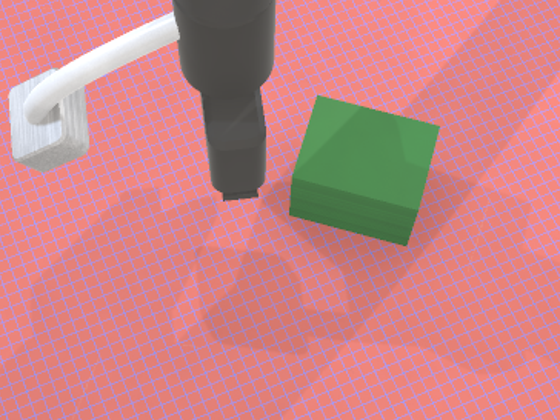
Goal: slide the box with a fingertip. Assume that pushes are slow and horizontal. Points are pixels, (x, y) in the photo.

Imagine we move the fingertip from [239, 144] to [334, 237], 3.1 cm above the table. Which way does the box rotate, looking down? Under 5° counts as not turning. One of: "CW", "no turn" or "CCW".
CCW
